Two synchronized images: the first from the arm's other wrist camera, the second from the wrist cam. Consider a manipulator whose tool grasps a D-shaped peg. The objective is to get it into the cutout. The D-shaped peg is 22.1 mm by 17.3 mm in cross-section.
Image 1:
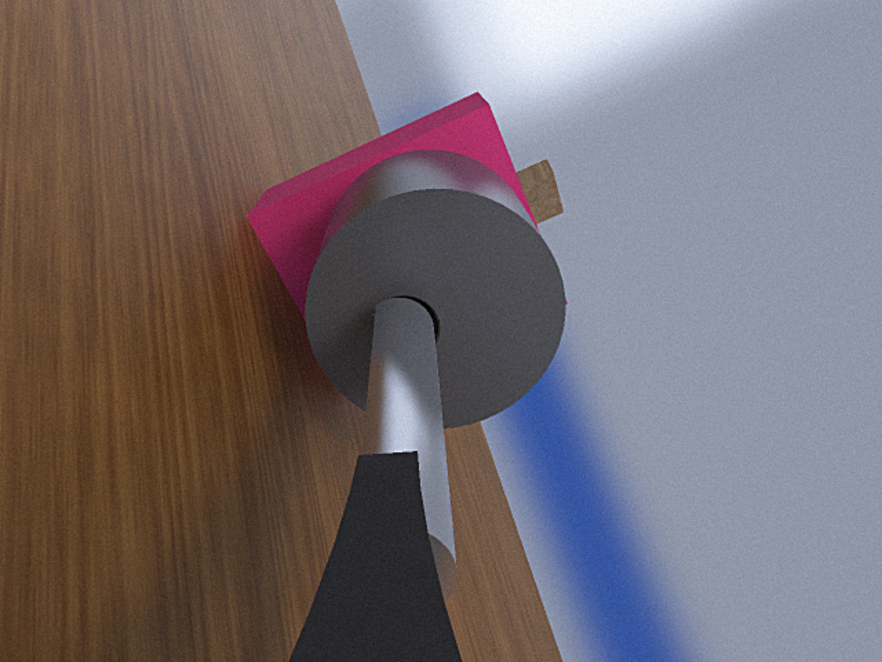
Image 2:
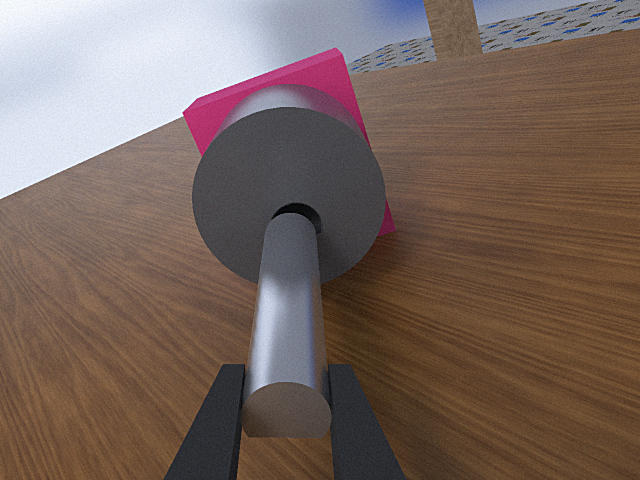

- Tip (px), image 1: [398, 330]
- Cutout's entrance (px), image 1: [404, 329]
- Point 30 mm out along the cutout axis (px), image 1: [404, 372]
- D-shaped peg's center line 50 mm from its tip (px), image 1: [397, 412]
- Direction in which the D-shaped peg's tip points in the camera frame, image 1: [-0.03, -0.40, 0.92]
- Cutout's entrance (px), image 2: [296, 227]
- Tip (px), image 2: [290, 236]
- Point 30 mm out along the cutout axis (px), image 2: [297, 257]
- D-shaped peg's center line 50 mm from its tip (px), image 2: [289, 296]
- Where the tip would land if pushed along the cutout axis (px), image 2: [290, 230]
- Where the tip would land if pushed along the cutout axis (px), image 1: [398, 322]
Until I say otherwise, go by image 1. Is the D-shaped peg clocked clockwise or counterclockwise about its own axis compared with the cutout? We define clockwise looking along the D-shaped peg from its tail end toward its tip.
Clockwise
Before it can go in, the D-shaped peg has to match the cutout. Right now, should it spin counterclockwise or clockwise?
counterclockwise
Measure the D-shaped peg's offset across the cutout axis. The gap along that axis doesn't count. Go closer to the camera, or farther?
Farther.
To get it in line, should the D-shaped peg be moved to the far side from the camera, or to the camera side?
To the far side from the camera, 2.5 mm.
